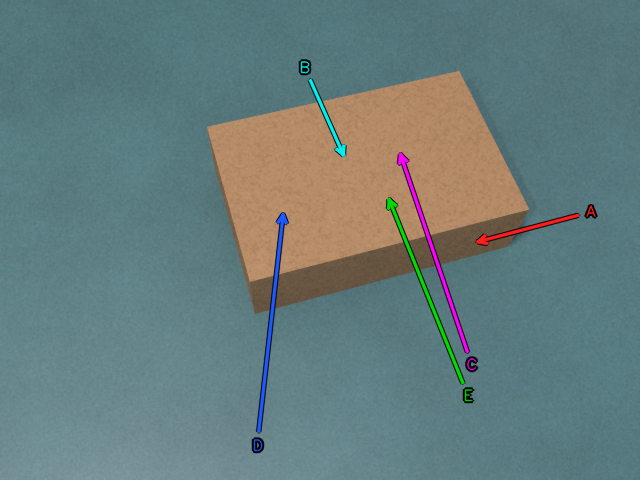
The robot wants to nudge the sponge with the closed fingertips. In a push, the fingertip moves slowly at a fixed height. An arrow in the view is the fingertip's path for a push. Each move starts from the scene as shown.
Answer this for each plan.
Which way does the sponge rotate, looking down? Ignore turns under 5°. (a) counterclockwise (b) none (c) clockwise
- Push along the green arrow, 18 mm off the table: a
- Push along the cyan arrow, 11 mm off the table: b
